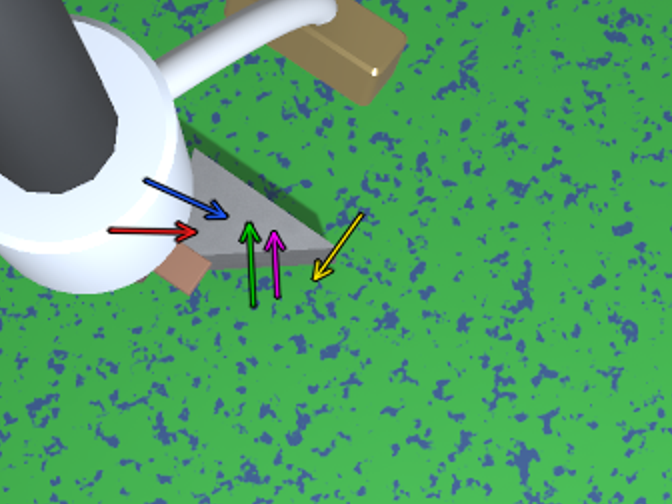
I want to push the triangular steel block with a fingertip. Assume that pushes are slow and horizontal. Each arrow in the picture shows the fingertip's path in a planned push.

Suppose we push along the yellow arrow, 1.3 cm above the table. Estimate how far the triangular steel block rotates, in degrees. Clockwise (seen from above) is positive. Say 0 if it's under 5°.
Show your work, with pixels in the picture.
The push goes from (361, 214) to (315, 278).
In the picture, it goes mostly down.
The center of mass is at (232, 226).
The push's line passes right of the center of mass.
Pushing down, right of the center of mass, turns it clockwise.
Answer: 22
